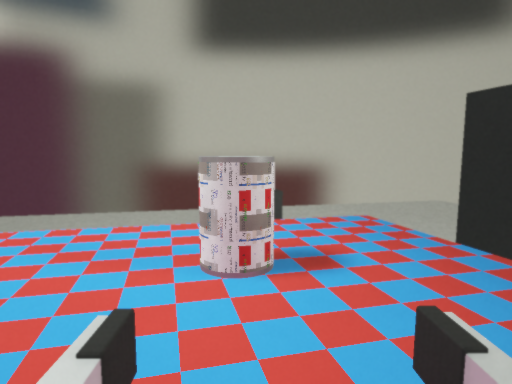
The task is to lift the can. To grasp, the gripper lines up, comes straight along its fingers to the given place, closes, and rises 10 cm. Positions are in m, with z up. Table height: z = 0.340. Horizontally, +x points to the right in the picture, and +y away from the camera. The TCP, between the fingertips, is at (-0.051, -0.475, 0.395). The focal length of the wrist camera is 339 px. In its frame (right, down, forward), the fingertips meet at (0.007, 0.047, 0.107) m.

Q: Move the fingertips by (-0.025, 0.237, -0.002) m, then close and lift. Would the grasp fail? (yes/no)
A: no
